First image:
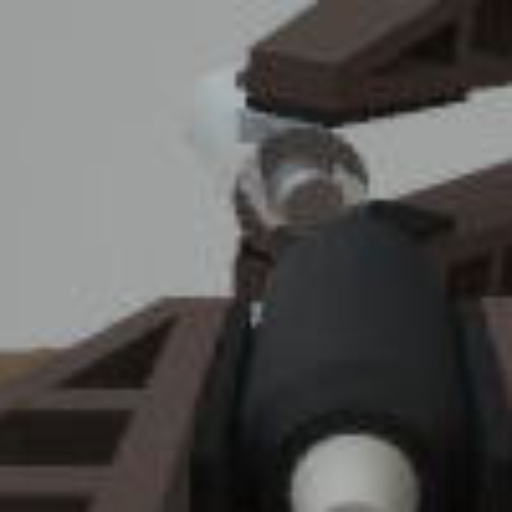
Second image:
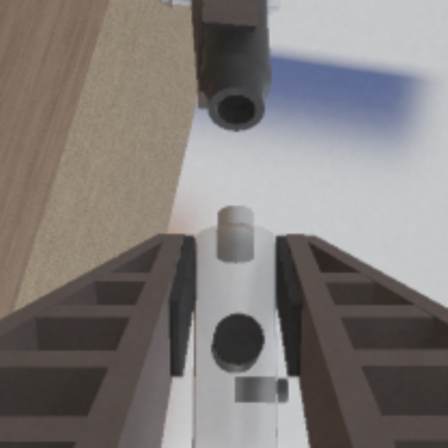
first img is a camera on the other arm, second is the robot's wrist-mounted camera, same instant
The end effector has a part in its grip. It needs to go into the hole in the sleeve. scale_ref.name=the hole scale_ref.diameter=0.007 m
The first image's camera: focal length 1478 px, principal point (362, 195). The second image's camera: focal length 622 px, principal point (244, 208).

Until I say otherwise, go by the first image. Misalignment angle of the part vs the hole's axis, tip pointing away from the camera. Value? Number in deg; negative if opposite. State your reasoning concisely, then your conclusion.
Tip at (314, 209)
30 mm back along its center line: (252, 138)
If it were straight, that would be at (321, 142)
The difference has a component of 1.6 px closer to the camera
At about 8.79 px/mm, that's 1.6 / 8.79 = 0.2 mm
Its rear end leans asin(0.2 / 30) = 0° that way
So: 0

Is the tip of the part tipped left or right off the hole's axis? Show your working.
Tip at (314, 209)
30 mm back along its center line: (252, 138)
If it were straight, that would be at (321, 142)
The difference has a component of 69.6 px left
At about 8.99 px/mm, that's 69.6 / 8.99 = 7.7 mm
Its rear end leans asin(7.7 / 30) = 15° that way, so its tip points right
So: Right
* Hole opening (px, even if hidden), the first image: (355, 280)
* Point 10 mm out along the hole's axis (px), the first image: (355, 245)
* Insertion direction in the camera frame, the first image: [0.00, 0.24, -0.97]
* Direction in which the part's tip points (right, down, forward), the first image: [0.26, 0.25, -0.93]
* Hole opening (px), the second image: (236, 110)
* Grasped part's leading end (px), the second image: (235, 212)
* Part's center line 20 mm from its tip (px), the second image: (235, 330)
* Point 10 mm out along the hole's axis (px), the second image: (236, 148)
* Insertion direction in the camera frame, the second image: [-0.01, -0.76, 0.65]
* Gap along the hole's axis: 21.4 mm
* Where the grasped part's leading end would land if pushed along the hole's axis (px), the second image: (235, 125)
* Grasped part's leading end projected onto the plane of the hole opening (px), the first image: (306, 277)

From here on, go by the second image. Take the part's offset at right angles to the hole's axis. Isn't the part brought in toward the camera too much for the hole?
No

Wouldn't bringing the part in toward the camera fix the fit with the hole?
Yes
